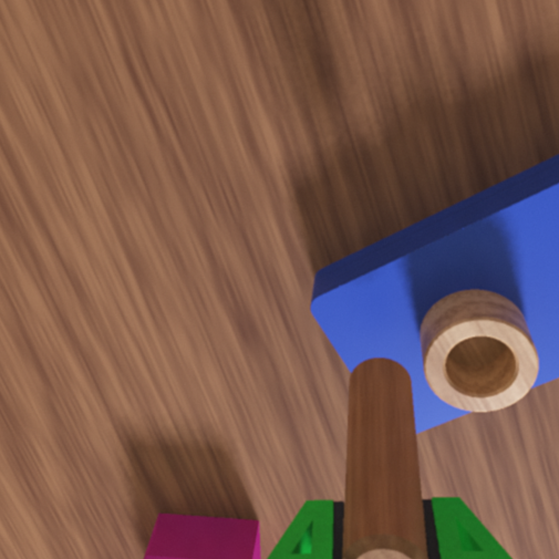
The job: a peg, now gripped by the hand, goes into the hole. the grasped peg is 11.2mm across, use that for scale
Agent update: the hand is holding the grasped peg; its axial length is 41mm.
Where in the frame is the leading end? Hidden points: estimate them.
(380, 379)
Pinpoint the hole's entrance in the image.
(480, 367)
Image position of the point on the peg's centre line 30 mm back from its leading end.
(383, 509)
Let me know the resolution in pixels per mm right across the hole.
5.7
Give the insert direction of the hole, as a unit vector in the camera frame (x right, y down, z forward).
[0.11, -0.35, 0.93]
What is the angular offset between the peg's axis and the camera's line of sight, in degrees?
37°
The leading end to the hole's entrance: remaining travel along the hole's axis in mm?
1.2 mm
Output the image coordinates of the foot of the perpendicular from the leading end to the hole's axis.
(481, 370)
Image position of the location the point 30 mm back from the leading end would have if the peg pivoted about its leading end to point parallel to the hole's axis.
(383, 509)
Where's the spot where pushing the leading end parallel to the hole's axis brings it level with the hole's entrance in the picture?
(380, 375)
